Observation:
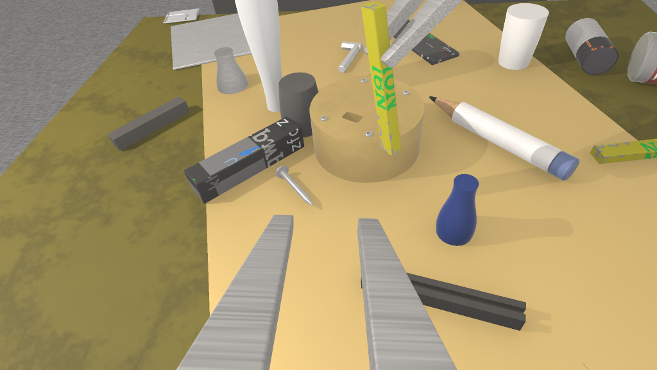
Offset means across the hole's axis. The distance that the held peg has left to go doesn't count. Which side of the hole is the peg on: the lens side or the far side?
the lens side

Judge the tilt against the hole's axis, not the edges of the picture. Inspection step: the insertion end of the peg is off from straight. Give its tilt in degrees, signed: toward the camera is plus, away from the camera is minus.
7.3°

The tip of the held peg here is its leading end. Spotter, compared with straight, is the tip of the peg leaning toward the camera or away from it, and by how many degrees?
Toward the camera, 7.3°

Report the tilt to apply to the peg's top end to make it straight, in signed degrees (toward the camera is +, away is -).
+7.3°

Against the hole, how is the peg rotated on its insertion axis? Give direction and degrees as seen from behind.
Clockwise 30.8°

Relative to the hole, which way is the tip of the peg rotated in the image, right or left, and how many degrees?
Right, 7.9 degrees

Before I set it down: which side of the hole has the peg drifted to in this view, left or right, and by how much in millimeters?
Right, 23 millimeters

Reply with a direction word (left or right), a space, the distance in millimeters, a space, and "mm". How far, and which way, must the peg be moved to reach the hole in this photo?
left 23 mm

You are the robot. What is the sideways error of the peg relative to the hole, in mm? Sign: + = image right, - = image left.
+23 mm
